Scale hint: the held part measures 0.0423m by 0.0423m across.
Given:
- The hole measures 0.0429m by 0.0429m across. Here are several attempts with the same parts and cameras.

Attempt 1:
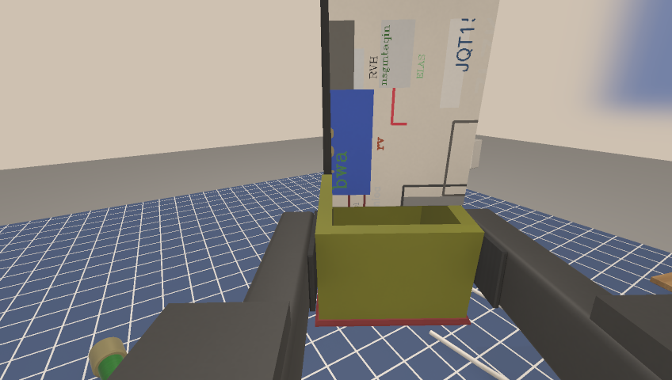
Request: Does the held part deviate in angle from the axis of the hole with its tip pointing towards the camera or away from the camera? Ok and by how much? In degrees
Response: 0°
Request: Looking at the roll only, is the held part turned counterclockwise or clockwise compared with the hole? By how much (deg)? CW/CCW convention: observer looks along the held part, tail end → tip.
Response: 0°
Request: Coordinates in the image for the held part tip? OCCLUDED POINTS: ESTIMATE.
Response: (387, 181)
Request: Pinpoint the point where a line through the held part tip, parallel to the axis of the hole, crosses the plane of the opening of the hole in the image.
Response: (386, 197)
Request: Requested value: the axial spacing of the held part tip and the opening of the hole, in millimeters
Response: 6.6

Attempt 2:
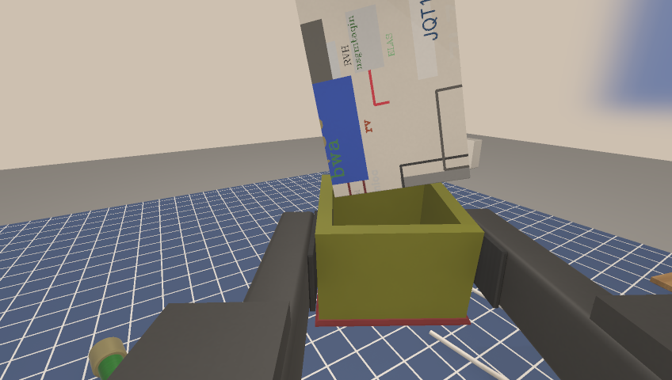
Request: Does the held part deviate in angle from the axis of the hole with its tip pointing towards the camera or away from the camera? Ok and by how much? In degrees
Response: 8° towards
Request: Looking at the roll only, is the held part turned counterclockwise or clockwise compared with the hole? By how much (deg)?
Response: 8° clockwise
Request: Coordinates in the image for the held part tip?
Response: (397, 174)
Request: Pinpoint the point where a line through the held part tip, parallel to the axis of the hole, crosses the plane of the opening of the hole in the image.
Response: (395, 197)
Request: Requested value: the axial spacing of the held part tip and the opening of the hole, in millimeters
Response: 9.8

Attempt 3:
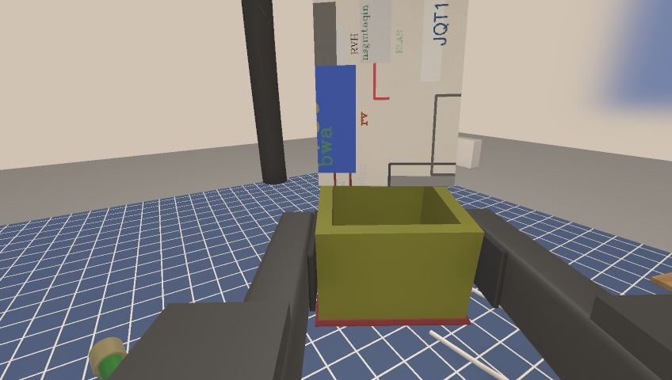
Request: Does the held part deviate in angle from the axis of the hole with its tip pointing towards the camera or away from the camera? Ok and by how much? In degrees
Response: 10° towards
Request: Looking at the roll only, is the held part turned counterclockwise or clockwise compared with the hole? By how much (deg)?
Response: 6° clockwise
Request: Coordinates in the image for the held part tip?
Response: (381, 174)
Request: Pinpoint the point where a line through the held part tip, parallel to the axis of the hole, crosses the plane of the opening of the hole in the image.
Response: (380, 197)
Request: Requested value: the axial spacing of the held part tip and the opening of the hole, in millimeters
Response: 9.9

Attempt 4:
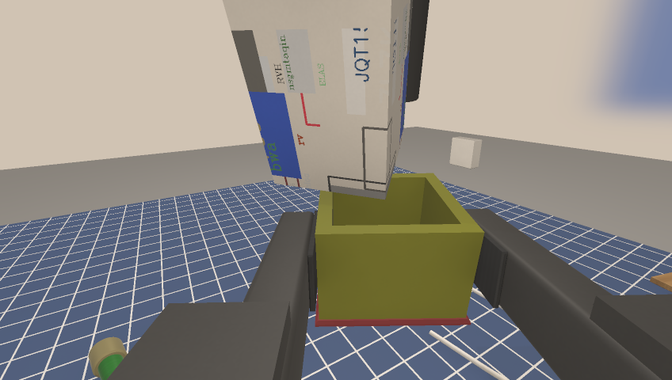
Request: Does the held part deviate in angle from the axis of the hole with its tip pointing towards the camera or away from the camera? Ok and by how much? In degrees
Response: 17° away
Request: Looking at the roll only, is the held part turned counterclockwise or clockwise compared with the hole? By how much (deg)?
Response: 19° clockwise
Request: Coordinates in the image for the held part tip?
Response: (343, 158)
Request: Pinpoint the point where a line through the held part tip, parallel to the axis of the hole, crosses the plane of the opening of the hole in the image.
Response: (343, 188)
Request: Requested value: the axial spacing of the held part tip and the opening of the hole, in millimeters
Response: 13.2

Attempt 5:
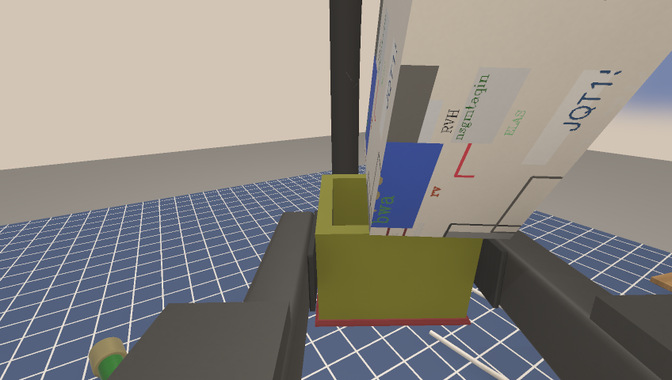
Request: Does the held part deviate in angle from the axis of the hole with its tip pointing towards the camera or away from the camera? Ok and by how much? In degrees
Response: 24° away
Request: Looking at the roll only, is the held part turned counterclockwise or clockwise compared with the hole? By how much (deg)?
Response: 2° clockwise
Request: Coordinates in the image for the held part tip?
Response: (427, 185)
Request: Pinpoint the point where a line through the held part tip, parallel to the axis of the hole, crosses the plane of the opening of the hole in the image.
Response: (424, 210)
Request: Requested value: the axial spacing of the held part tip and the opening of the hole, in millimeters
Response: 9.9

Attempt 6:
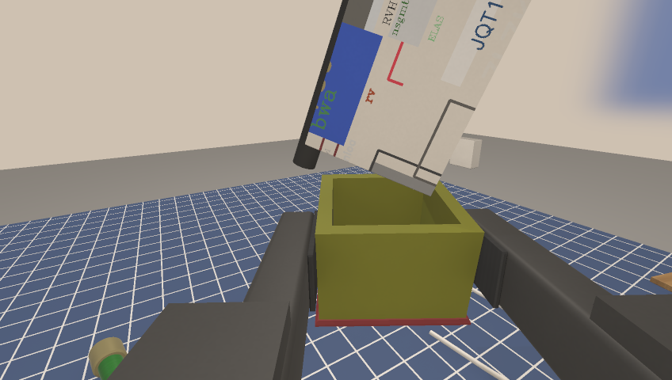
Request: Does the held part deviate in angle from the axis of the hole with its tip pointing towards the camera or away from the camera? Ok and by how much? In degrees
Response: 3° towards
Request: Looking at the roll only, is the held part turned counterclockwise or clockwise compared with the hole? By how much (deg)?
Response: 16° clockwise
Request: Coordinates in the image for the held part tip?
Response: (375, 156)
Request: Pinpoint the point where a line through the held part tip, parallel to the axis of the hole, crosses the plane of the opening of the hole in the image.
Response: (373, 197)
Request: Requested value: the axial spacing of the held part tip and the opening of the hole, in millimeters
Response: 17.0

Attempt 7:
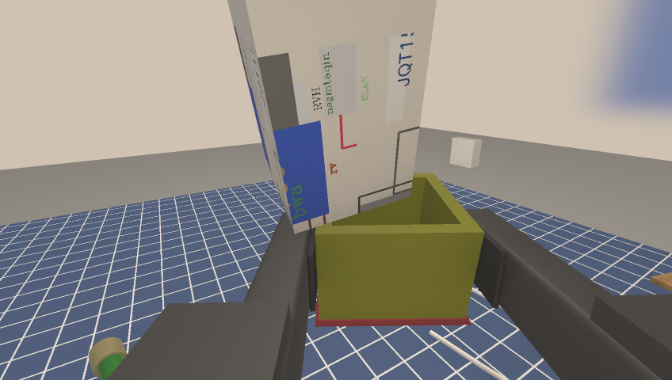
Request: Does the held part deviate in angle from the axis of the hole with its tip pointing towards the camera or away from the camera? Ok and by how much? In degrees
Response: 16° away
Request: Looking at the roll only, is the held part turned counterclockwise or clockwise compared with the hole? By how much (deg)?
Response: 21° counterclockwise
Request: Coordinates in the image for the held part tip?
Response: (332, 180)
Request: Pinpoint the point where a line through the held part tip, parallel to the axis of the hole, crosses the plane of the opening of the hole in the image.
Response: (332, 198)
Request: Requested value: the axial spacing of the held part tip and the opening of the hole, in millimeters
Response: 7.9

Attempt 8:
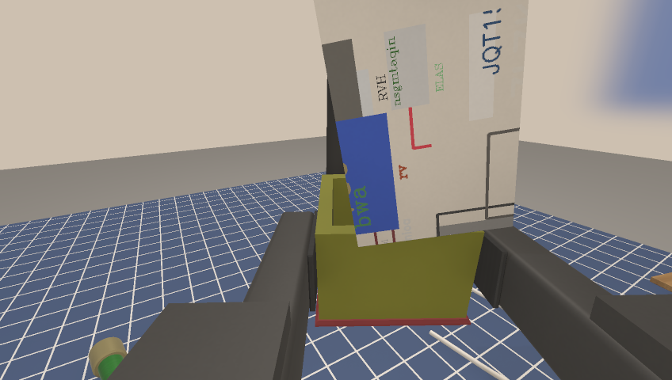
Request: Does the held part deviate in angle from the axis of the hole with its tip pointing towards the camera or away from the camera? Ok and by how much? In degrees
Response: 2° away
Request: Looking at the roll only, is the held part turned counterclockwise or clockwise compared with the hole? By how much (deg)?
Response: 2° clockwise
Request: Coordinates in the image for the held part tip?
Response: (416, 203)
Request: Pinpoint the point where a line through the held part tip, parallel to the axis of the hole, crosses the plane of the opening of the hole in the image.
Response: (415, 216)
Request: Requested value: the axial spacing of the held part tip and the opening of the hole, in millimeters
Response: 5.0
